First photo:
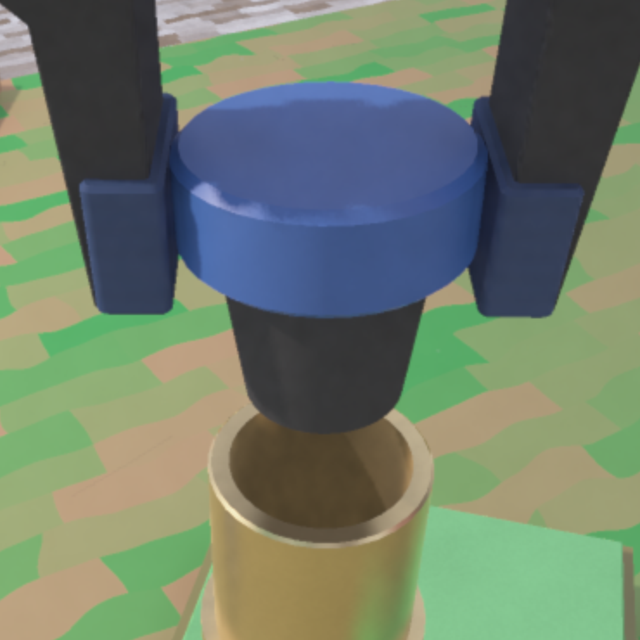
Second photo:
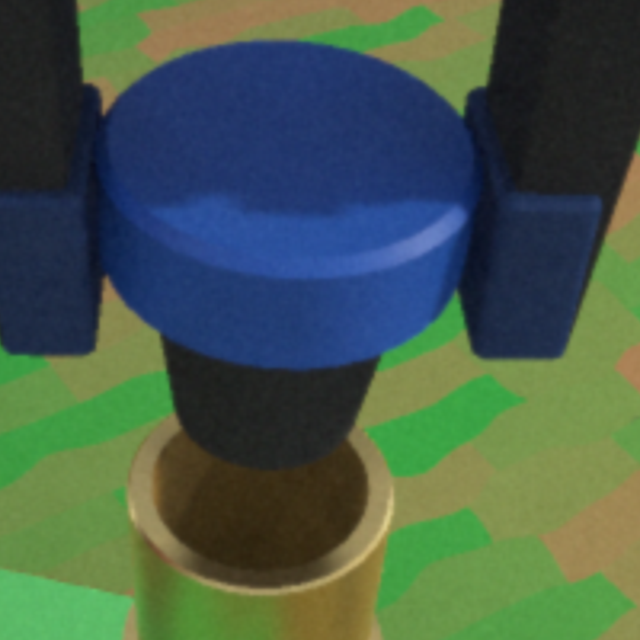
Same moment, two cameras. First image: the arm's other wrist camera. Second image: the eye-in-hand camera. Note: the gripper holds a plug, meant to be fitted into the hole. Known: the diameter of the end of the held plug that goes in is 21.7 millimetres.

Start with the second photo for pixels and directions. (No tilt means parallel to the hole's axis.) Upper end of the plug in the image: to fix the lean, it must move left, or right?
left
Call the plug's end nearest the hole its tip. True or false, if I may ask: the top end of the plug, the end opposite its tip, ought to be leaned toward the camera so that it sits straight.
False
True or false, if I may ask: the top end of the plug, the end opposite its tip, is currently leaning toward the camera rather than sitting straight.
True
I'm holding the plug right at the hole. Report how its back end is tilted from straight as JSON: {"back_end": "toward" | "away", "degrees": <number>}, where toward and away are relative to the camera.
{"back_end": "toward", "degrees": 2}
